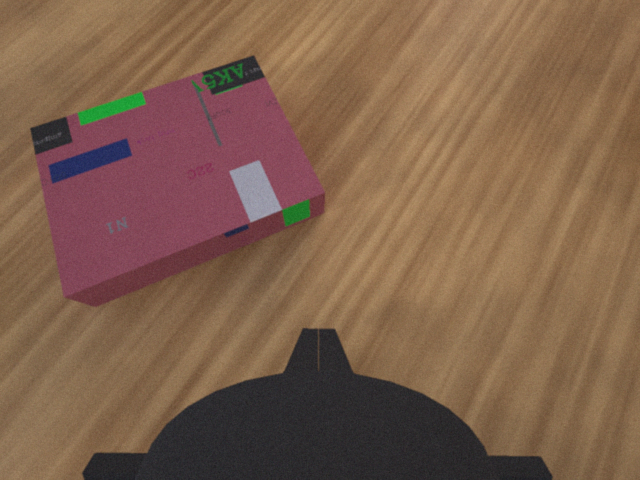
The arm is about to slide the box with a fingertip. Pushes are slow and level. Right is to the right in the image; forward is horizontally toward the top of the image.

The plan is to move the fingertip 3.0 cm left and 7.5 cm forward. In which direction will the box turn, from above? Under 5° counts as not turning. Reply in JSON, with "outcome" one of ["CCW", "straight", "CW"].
{"outcome": "CCW"}

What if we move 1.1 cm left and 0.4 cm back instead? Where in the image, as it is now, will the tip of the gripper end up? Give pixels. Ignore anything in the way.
[291, 345]
